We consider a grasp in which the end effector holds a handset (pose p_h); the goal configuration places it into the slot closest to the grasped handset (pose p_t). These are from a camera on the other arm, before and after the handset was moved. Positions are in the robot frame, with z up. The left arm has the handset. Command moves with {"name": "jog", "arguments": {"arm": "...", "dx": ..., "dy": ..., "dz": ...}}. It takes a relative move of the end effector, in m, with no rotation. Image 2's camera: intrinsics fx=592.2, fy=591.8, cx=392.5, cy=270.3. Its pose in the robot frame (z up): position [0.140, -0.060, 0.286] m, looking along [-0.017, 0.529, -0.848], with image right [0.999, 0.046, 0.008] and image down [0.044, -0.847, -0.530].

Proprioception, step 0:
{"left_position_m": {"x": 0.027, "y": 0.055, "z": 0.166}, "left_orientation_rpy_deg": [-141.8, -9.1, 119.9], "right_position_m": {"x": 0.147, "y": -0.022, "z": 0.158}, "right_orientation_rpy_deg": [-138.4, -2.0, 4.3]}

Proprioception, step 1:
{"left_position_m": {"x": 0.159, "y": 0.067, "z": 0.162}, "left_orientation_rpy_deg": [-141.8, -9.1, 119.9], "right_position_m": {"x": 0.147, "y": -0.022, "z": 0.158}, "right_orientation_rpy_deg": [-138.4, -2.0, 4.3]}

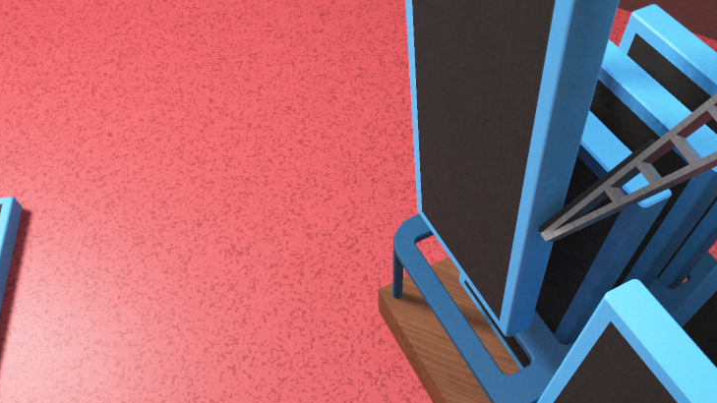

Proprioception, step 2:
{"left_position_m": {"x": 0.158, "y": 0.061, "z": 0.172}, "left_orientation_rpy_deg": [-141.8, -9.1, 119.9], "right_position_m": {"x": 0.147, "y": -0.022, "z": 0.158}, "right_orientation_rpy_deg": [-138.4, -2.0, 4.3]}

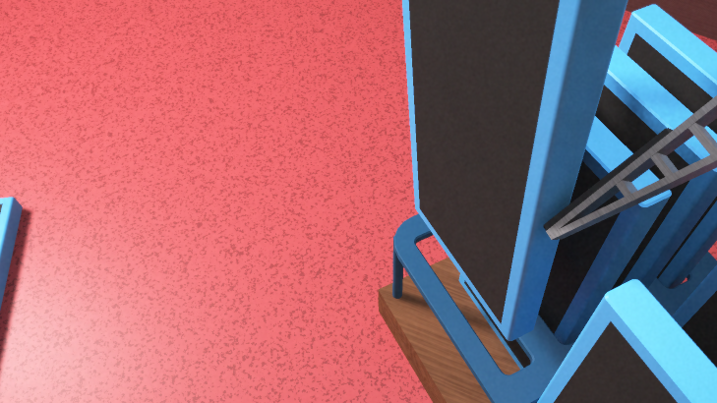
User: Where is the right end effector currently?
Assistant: {"x": 0.147, "y": -0.022, "z": 0.158}
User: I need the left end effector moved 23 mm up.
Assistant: {"name": "jog", "arguments": {"arm": "left", "dx": 0.000, "dy": 0.000, "dz": 0.023}}
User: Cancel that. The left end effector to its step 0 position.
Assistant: {"name": "jog", "arguments": {"arm": "left", "dx": -0.131, "dy": -0.006, "dz": -0.006}}
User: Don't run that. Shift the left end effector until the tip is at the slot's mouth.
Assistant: {"name": "jog", "arguments": {"arm": "left", "dx": 0.003, "dy": -0.001, "dz": -0.023}}
